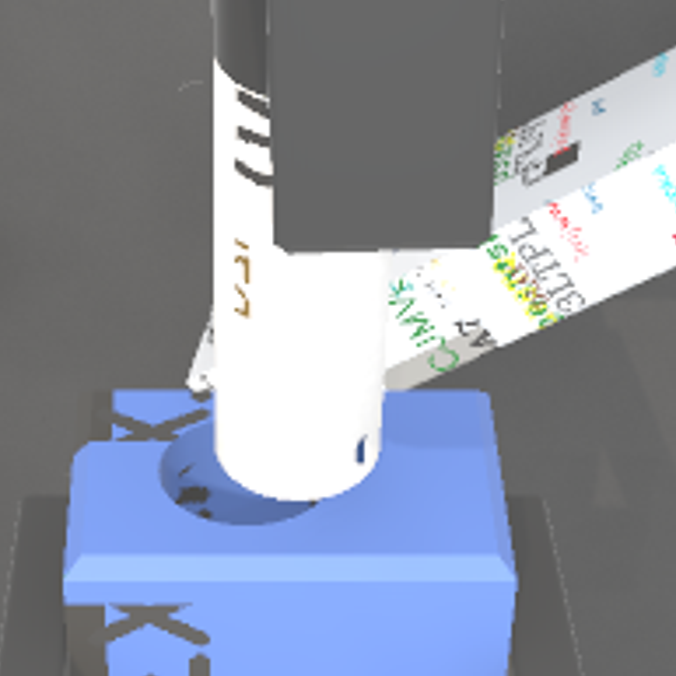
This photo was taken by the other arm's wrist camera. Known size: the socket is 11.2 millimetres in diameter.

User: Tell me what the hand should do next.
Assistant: Swing the gripped battery's tail end 5 degrees further from the camera, pivoting on its tip. Move the gripped battery 3 mm to the left and 2 mm nearer to the camera. Then slide it straight in.
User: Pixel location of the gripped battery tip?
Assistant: (297, 447)
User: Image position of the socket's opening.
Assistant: (246, 469)
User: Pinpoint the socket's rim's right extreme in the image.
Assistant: (334, 471)
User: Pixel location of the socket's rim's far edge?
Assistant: (248, 417)
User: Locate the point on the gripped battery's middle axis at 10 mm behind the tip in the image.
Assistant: (301, 326)
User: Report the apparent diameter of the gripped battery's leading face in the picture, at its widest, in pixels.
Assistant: 157
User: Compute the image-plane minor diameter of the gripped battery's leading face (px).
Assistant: 107
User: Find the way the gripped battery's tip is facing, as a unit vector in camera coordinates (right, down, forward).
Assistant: [0.00, 0.68, 0.73]
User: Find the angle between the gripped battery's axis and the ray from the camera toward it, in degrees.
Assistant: 47
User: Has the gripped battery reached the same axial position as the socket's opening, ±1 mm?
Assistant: Yes
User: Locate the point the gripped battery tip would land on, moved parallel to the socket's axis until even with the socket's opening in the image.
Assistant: (297, 455)
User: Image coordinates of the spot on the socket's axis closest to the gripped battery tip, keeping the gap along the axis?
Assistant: (246, 462)
